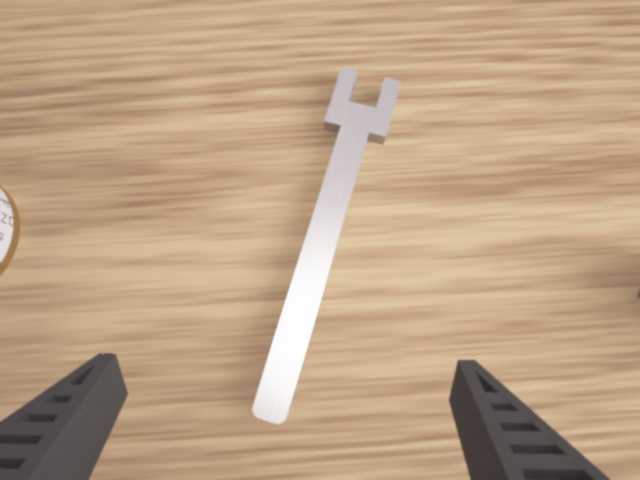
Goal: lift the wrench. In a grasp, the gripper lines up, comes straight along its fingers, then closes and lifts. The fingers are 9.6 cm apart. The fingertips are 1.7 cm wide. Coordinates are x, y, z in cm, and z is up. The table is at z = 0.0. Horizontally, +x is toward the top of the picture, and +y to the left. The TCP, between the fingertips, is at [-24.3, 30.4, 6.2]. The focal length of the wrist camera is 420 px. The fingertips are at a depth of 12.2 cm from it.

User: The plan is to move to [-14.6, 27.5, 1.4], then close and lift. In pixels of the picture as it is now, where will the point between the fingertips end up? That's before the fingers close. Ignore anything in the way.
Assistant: [362, 151]

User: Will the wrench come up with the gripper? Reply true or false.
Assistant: false
